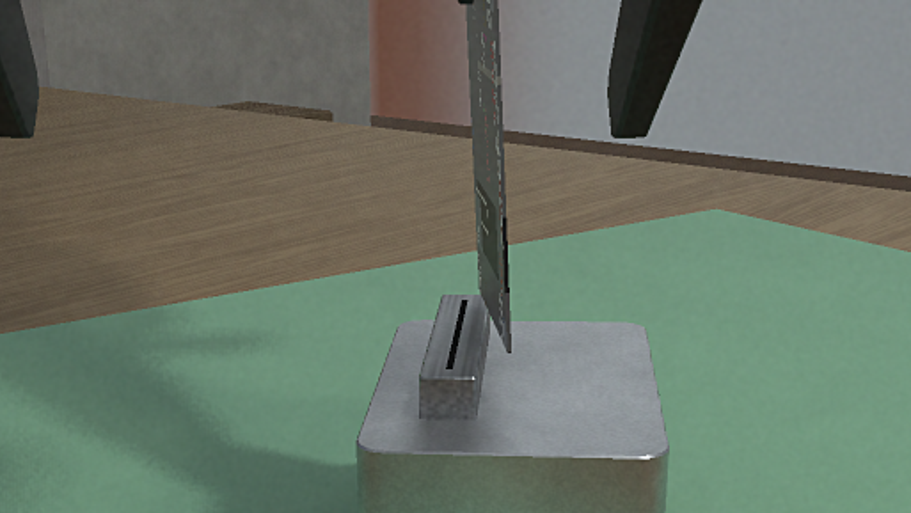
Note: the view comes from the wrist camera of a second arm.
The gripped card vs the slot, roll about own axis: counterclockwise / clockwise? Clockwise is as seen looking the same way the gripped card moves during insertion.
counterclockwise
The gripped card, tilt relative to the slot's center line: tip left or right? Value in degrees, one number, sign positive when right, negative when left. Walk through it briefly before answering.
Tip at [494, 319]
50 mm back along its center line: [484, 89]
If it were straight, that would be at [496, 89]
The difference has a component of 12.6 px left
At about 4.76 px/mm, that's 12.6 / 4.76 = 2.6 mm
Its tail end leans asin(2.6 / 50) = 3° that way, so its tip points right
Final answer: 3
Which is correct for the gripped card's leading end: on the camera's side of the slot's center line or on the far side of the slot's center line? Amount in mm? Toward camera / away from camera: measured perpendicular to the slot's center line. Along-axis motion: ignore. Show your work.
Tip at [494, 319], slot at [457, 332]
Gap along the axis ≈ 2.0 mm
Pushed straight in, it lands at [494, 328]
Its miss has a component of 3.4 px away from the camera
Scale that way ≈ 1.26 px/mm
Offset = 3.4 / 1.26 = 2.7 mm
Final answer: far side, 2.7 mm
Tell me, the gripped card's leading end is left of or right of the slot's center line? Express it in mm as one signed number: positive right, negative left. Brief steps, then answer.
Tip at [494, 319], slot at [457, 332]
Gap along the axis ≈ 2.0 mm
Pushed straight in, it lands at [494, 328]
Its miss has a component of 36.5 px right
Scale that way ≈ 4.48 px/mm
Offset = 36.5 / 4.48 = 8.1 mm
Final answer: 8.1
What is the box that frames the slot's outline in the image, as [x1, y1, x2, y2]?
[445, 301, 467, 368]
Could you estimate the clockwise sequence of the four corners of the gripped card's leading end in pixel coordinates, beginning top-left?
[479, 292], [483, 292], [510, 351], [506, 351]
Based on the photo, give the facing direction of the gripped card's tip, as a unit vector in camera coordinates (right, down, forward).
[0.07, 0.92, 0.38]
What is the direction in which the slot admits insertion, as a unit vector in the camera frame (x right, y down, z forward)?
[0.02, 0.92, 0.40]
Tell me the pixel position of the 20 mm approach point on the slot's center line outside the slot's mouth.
[457, 243]
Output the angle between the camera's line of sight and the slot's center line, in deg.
74°
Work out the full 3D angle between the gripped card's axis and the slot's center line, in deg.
3°
